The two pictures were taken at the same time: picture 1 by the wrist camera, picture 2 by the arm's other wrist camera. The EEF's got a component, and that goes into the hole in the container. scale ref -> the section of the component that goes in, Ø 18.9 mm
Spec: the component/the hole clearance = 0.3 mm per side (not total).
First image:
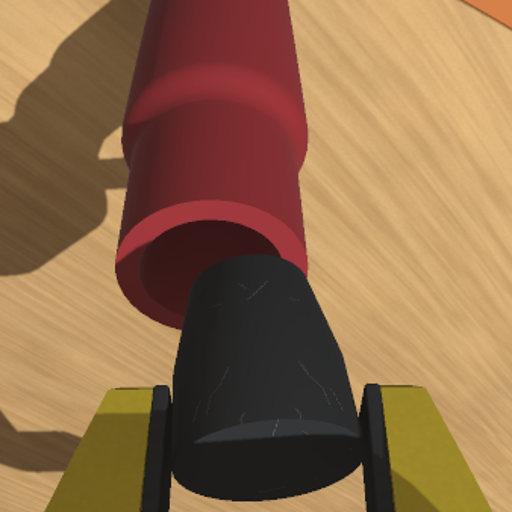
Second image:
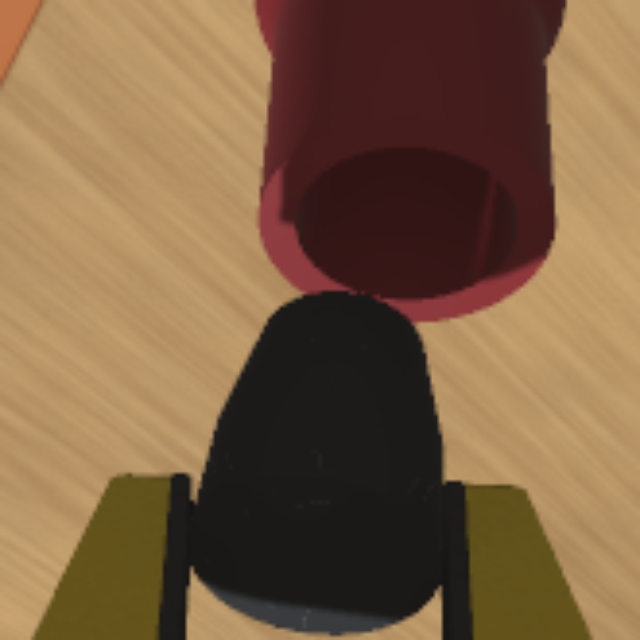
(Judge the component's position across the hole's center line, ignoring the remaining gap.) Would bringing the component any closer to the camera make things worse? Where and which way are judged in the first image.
Yes
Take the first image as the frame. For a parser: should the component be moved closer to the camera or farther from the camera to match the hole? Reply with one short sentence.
It should be moved farther from the camera.
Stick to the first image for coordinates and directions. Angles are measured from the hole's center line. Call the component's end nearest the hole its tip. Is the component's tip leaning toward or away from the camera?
It's leaning toward the camera.
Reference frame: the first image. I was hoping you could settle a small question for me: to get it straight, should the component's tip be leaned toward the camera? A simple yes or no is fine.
No
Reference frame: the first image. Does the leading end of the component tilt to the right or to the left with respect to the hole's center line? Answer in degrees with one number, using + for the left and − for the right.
4.1
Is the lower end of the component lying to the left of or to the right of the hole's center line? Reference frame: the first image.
Right
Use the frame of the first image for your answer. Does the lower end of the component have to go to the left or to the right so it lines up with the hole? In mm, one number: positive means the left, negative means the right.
4.8
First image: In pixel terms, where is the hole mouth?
[211, 273]
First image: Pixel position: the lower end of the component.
[249, 293]
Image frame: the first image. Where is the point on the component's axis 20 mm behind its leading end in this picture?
[267, 444]
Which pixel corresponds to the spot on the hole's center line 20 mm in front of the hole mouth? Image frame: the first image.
[209, 397]
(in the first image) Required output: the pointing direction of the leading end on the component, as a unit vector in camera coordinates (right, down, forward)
[-0.10, -0.88, 0.46]
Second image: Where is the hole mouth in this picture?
[406, 227]
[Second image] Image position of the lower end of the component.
[342, 349]
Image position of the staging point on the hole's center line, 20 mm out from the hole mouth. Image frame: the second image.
[403, 409]
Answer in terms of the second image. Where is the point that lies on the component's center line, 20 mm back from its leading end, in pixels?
[316, 534]
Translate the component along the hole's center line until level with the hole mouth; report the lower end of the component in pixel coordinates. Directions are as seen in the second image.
[346, 269]
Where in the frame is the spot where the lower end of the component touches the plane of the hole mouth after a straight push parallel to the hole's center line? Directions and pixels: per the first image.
[247, 240]
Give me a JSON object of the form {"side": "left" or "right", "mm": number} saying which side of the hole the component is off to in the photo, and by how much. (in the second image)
{"side": "left", "mm": 5.2}
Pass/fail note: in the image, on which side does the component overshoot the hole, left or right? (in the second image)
Left
